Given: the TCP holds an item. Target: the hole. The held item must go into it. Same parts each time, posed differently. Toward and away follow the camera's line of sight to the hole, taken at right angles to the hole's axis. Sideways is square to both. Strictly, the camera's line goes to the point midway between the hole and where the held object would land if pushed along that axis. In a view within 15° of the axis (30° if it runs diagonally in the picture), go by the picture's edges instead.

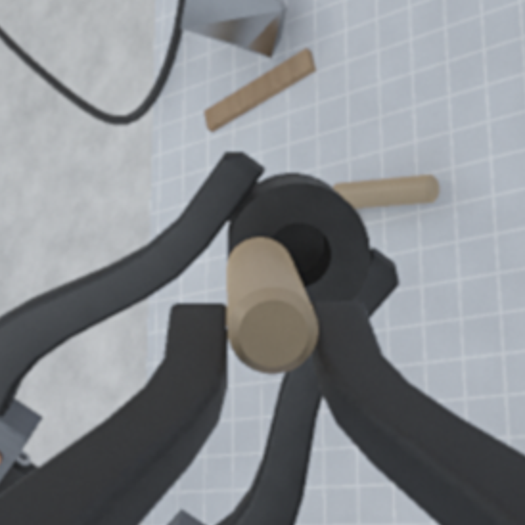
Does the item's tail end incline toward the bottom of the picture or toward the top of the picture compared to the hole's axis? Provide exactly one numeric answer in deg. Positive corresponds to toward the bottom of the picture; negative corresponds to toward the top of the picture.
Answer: 0
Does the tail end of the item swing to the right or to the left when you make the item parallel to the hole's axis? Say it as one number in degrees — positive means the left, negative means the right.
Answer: 1
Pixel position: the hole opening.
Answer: [298, 255]
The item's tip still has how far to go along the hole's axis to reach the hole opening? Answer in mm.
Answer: Hard to tell from nearly end-on: probably 0 to 11 mm. A look from the side would help.

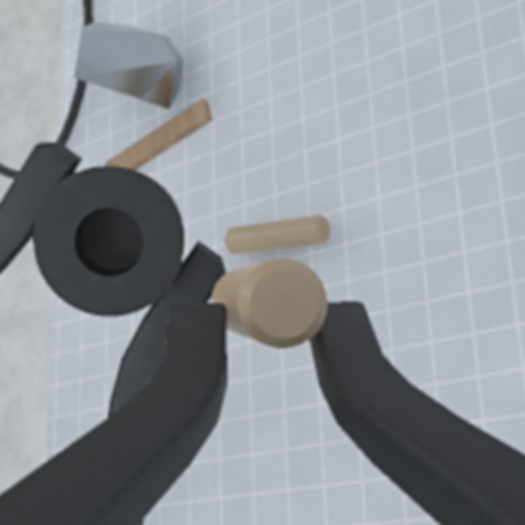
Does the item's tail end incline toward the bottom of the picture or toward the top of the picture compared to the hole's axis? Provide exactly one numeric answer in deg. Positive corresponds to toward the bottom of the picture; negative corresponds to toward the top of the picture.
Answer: -7
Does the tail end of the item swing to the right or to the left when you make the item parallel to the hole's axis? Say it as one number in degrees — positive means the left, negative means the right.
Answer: 3
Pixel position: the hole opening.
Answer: [108, 242]
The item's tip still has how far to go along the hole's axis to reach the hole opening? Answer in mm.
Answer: Hard to tell from nearly end-on: probably 0 to 3 mm. A look from the side would help.

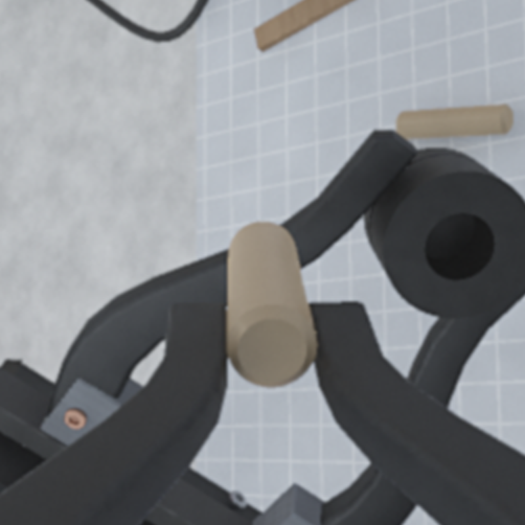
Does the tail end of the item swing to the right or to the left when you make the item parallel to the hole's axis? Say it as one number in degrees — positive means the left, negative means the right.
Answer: -1
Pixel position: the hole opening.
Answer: [459, 247]
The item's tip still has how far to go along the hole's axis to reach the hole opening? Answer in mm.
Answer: 0.2 mm

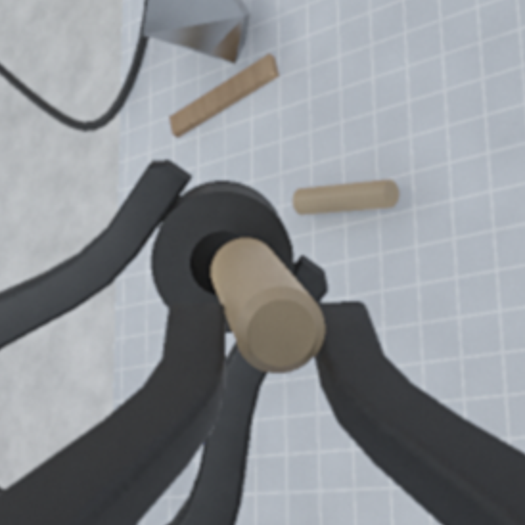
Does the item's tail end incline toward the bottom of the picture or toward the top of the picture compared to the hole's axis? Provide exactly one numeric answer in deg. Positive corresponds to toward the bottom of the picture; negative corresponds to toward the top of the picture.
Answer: 0
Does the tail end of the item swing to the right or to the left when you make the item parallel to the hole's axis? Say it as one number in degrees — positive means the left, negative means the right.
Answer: 5
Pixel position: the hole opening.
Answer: [222, 263]
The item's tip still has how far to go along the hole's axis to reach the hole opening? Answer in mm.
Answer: Hard to tell from nearly end-on: probably 0 to 10 mm. A look from the side would help.

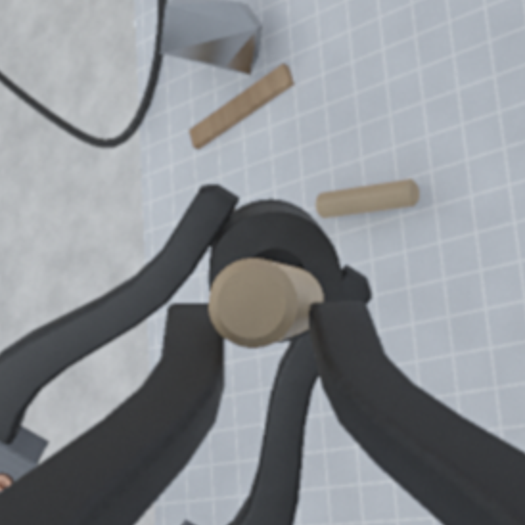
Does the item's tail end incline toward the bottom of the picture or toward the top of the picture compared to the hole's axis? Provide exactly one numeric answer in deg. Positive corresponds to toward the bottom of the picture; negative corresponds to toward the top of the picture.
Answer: -12
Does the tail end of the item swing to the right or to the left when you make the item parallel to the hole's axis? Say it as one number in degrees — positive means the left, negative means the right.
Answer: -11
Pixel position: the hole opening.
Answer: [274, 278]
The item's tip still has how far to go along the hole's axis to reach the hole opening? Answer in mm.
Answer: Hard to tell from nearly end-on: probably 4 to 23 mm. A look from the side would help.

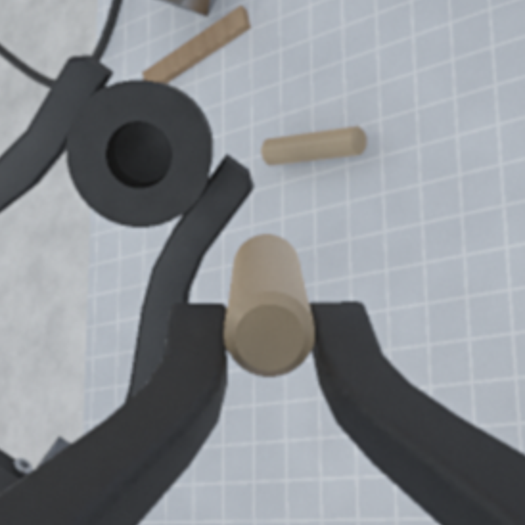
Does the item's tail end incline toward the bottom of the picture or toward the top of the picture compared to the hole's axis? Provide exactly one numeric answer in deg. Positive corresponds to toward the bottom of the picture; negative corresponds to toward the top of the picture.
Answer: 1
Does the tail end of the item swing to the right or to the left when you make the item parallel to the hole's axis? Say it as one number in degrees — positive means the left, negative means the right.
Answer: -2
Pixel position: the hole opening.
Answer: [138, 155]
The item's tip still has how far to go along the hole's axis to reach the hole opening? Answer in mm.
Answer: Hard to tell from nearly end-on: probably 0 to 12 mm. A look from the side would help.

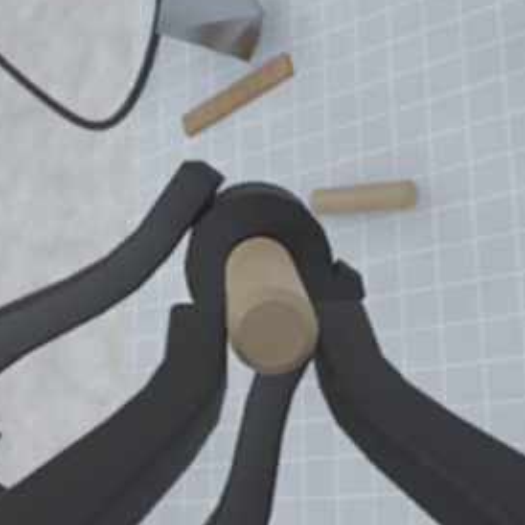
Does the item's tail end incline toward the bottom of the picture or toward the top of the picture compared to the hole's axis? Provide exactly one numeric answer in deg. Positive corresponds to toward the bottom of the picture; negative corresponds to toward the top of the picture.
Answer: 0
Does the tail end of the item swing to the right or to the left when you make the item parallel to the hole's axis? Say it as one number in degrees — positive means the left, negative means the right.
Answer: 0
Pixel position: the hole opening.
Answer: [258, 268]
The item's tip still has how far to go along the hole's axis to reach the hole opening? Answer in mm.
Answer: Hard to tell from nearly end-on: probably 0 to 4 mm. A look from the side would help.

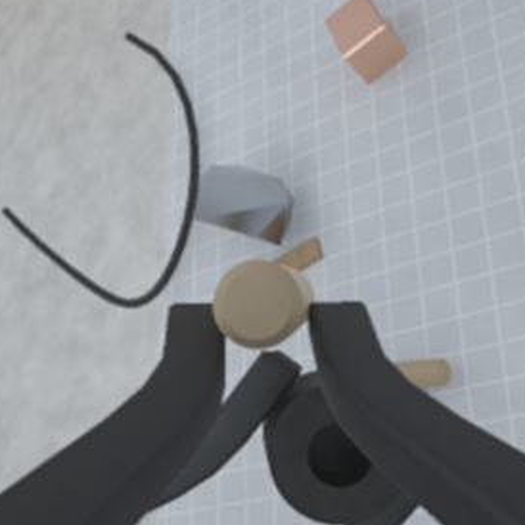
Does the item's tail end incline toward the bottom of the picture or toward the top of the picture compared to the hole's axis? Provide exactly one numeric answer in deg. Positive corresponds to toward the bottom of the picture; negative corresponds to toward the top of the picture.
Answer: -1
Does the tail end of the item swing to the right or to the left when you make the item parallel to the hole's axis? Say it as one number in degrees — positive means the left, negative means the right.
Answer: -8
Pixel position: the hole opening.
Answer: [340, 455]
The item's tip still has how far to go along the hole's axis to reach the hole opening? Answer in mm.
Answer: Hard to tell from nearly end-on: probably 0 to 7 mm. A look from the side would help.
